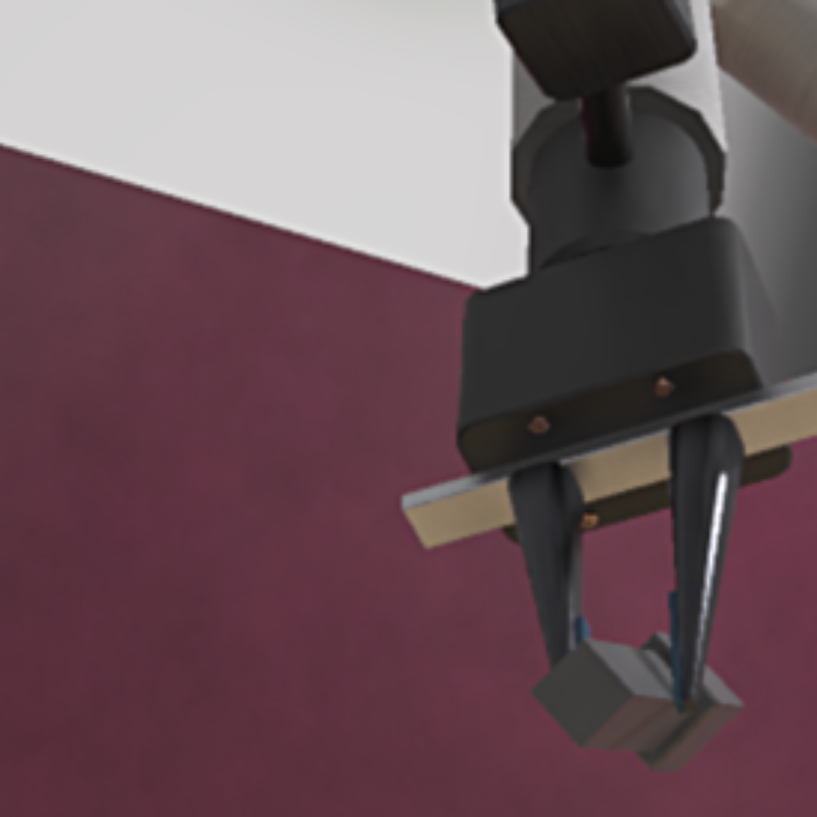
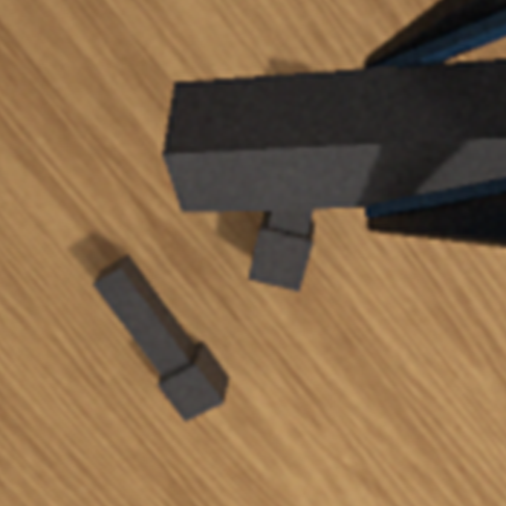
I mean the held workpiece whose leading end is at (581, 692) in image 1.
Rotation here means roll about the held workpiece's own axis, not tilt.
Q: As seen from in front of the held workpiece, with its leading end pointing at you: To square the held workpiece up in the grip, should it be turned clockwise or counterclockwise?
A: Clockwise
